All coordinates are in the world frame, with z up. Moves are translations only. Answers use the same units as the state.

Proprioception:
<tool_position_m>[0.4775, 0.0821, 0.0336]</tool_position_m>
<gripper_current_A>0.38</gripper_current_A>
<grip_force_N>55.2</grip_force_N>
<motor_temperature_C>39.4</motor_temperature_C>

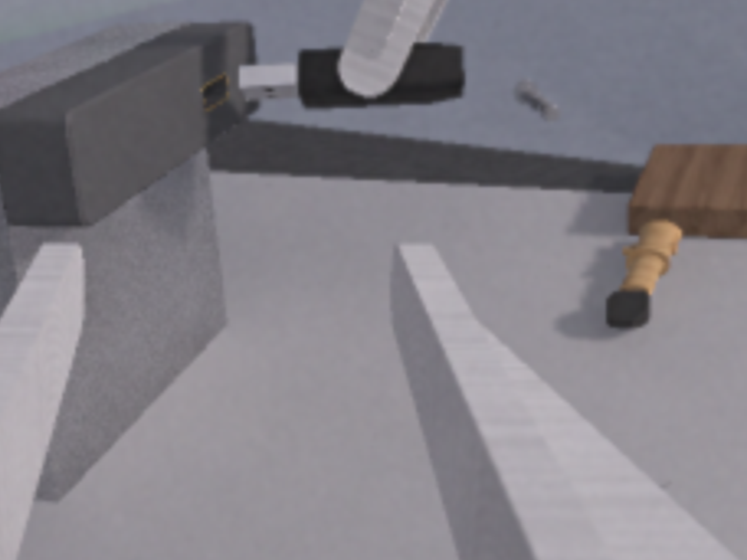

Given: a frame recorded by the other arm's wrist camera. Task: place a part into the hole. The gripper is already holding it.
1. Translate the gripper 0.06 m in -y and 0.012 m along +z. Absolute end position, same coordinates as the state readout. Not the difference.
[0.4775, 0.0221, 0.0456]
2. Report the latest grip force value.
55.2 N
